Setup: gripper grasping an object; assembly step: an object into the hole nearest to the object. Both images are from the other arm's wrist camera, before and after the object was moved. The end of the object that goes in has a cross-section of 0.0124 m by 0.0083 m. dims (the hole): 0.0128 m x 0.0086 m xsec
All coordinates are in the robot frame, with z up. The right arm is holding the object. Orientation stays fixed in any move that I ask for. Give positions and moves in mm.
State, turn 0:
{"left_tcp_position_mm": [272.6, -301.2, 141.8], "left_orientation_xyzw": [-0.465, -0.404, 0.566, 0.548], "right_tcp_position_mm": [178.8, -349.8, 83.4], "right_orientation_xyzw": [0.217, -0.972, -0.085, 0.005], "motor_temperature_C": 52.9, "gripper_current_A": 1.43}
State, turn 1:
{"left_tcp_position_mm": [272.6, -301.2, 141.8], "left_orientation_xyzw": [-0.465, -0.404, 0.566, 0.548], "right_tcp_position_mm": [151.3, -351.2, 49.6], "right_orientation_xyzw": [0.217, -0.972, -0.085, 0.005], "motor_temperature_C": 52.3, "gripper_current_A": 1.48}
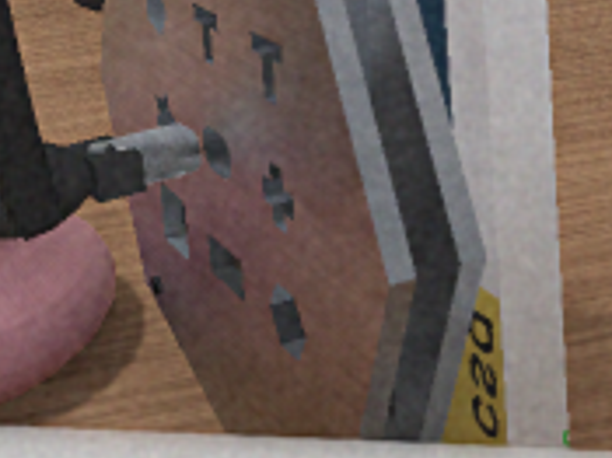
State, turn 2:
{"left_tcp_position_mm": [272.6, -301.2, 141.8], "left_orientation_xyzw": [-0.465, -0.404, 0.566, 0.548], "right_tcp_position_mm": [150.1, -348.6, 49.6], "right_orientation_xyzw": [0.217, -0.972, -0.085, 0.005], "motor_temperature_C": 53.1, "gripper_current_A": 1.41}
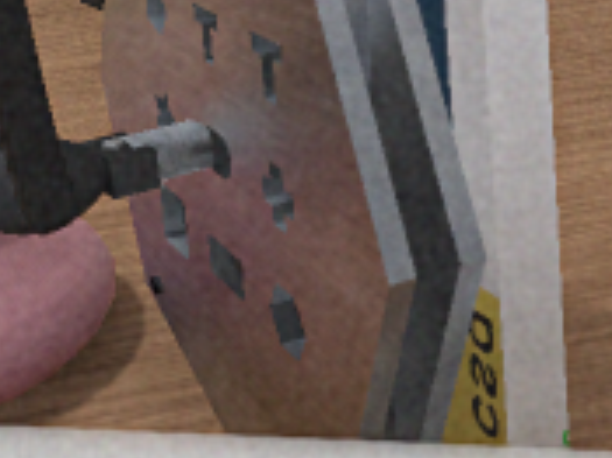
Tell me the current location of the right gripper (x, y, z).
[150.1, -348.6, 49.6]

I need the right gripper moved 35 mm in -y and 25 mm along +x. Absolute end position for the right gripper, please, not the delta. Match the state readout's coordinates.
[175.1, -383.6, 49.6]

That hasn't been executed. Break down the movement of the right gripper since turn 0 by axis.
[-28.7, 1.2, -33.8]
